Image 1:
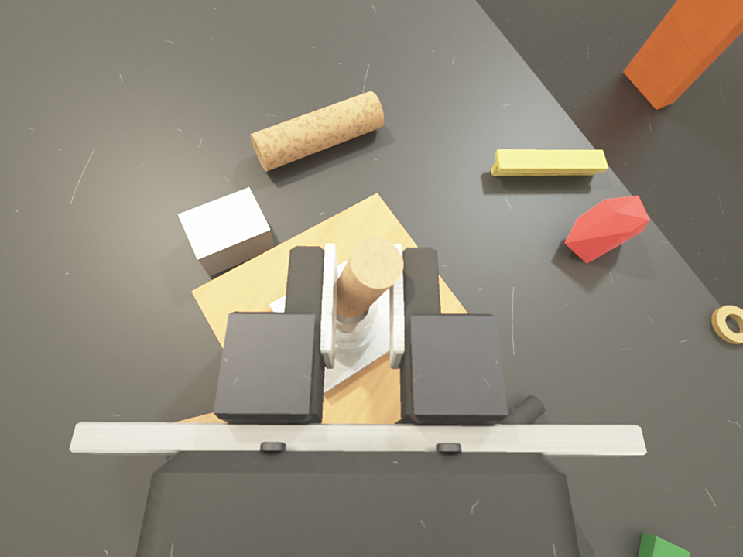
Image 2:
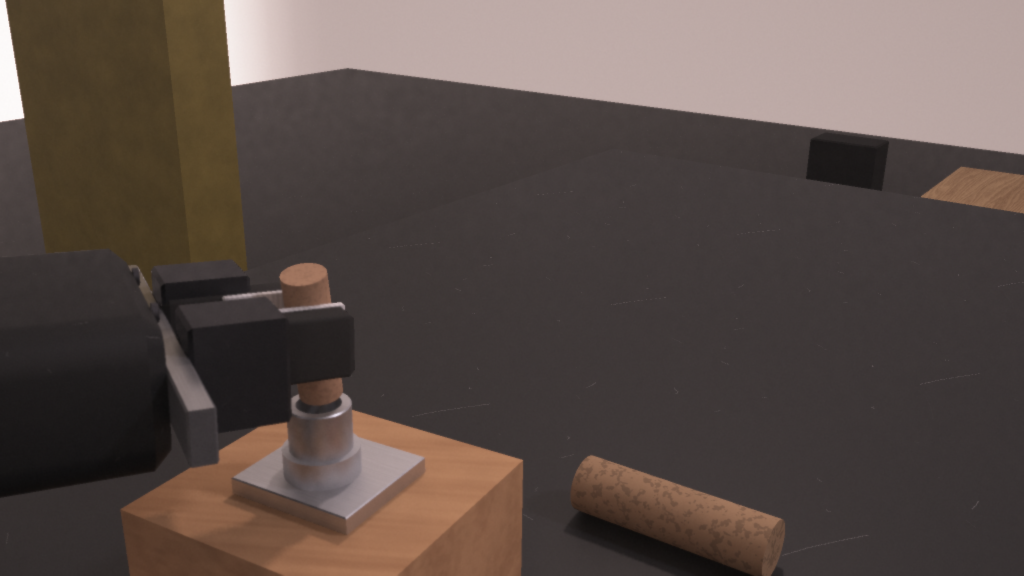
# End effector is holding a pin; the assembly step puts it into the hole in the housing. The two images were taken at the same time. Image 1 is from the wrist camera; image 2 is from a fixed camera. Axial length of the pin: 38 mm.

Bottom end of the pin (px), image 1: [349, 298]
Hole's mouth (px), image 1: [349, 304]
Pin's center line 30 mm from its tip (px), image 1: [370, 271]
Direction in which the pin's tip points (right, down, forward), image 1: [-0.21, 0.26, 0.94]
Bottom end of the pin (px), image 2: [321, 392]
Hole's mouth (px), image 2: [318, 403]
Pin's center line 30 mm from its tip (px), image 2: [307, 300]
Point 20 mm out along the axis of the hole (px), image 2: [314, 337]
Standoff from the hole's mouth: 3.2 mm
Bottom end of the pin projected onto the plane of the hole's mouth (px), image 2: [321, 402]
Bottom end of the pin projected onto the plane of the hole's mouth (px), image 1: [349, 302]

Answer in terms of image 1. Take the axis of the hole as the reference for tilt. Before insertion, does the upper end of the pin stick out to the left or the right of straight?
right

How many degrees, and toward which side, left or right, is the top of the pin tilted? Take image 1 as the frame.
8 degrees, right

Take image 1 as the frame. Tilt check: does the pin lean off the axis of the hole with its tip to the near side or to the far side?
Far side

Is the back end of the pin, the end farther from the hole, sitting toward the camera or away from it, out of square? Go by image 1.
Toward the camera

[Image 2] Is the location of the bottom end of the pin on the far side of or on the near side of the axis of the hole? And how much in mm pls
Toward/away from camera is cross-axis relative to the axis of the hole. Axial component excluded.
Far side, 0.2 mm
